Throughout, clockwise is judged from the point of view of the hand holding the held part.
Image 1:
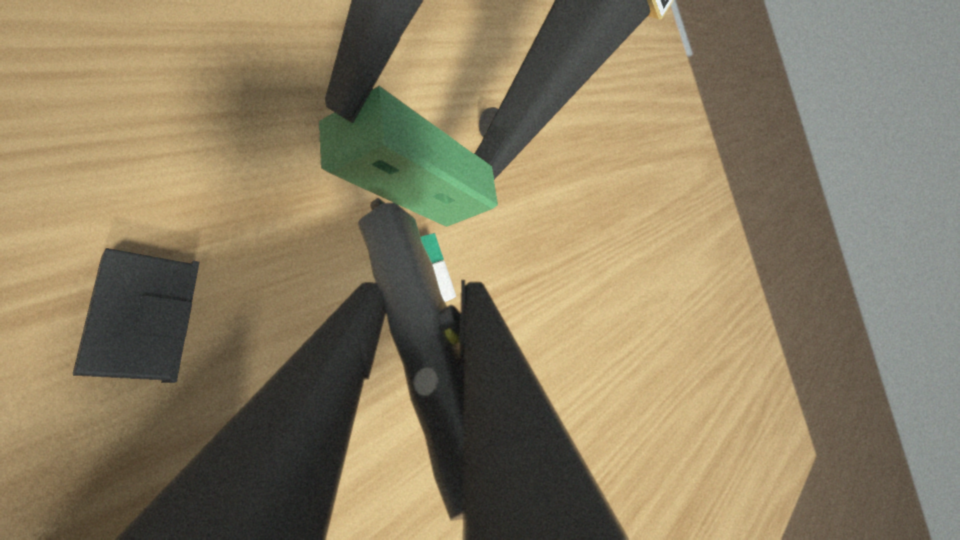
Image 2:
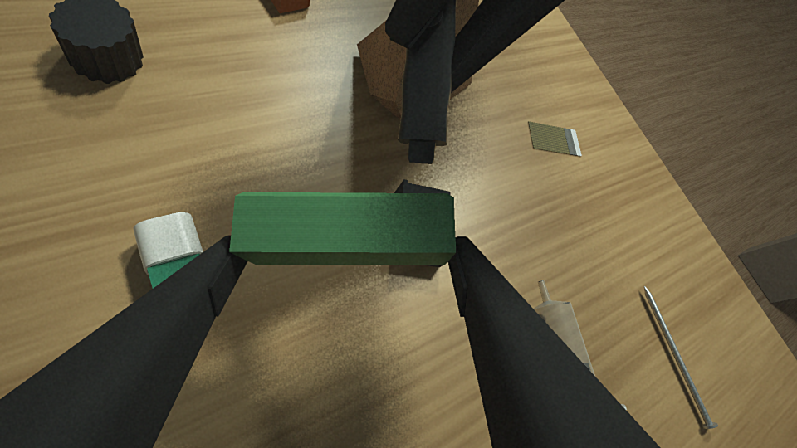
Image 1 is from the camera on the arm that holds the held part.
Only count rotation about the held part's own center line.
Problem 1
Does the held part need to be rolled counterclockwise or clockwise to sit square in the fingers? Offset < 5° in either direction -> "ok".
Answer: clockwise
